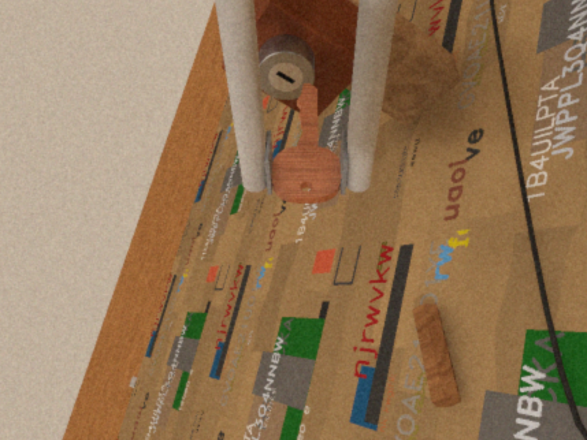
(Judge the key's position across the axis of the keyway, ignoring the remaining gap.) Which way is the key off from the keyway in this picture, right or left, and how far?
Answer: Right, 8.2 mm

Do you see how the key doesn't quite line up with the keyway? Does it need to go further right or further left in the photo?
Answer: It needs to go further left.

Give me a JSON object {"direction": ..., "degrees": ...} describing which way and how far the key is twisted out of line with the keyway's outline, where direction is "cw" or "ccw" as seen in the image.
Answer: {"direction": "ccw", "degrees": 36}

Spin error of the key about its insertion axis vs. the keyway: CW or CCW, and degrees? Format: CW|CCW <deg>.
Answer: CCW 36

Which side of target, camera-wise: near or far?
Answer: Near.
